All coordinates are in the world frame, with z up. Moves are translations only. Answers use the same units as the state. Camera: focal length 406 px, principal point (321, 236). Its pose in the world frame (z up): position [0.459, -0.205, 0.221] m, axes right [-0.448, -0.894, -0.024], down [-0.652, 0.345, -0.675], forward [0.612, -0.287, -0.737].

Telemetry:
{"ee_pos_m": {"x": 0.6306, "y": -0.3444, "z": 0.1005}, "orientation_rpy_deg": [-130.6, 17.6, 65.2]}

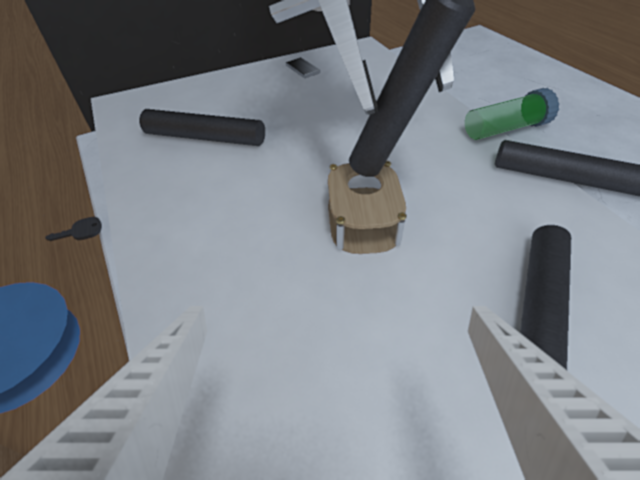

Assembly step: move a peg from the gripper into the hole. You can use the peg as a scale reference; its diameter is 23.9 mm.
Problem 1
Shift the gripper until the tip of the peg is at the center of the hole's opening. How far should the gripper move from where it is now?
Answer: {"x": -0.0006, "y": -0.0014, "z": -0.0143}
